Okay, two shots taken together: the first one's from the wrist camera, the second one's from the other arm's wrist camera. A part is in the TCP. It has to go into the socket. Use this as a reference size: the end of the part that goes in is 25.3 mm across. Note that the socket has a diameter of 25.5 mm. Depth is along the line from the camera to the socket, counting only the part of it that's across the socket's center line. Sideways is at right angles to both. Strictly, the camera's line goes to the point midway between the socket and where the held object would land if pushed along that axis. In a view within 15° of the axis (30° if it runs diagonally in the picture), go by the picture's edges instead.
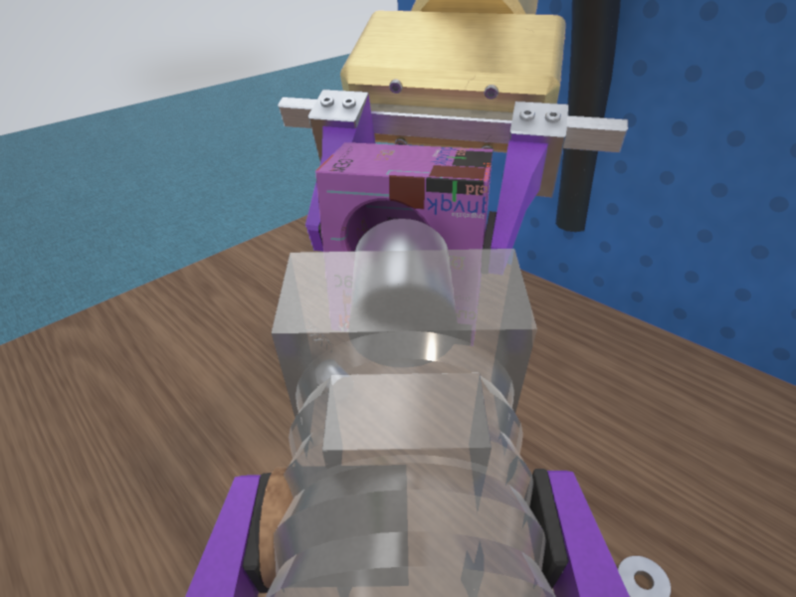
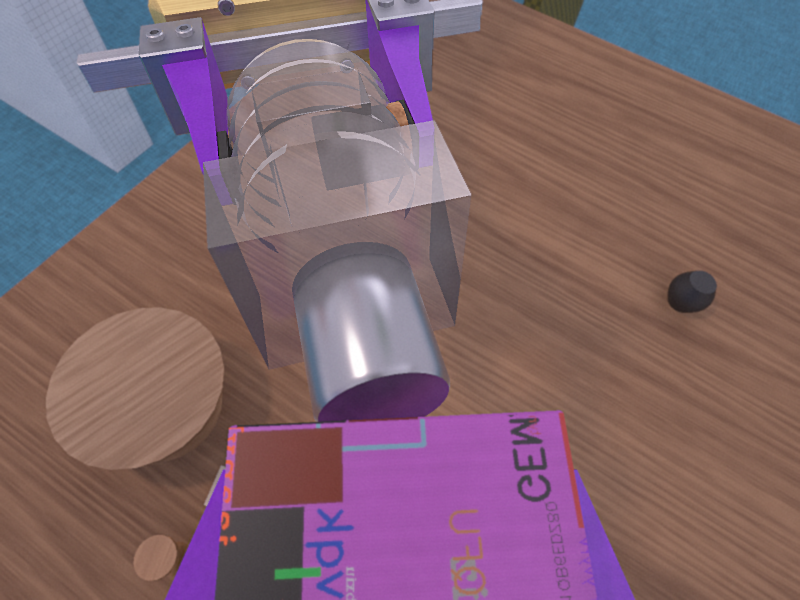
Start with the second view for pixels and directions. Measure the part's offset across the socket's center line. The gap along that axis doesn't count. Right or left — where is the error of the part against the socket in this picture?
Left

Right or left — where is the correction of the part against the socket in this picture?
Right

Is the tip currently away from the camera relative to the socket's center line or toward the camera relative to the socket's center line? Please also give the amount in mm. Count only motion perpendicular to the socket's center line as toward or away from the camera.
0.1 mm toward

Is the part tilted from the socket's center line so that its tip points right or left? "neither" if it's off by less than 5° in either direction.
right

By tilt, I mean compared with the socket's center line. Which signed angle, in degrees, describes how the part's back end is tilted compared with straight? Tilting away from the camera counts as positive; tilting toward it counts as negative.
+11°

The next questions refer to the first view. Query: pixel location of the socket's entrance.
[387, 244]

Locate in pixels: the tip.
[401, 255]

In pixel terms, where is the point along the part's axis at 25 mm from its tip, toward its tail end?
[403, 322]

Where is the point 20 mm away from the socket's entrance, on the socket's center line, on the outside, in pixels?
[369, 279]

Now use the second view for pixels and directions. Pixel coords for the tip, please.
[384, 407]

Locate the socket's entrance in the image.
[417, 439]

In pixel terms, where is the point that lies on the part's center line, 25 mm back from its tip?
[356, 296]

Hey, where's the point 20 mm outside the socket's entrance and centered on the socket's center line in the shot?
[410, 331]

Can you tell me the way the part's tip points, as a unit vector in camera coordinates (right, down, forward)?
[0.25, 0.79, -0.56]

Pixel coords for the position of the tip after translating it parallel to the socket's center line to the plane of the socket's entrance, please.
[386, 441]

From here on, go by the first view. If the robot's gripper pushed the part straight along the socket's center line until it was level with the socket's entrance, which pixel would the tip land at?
[405, 246]
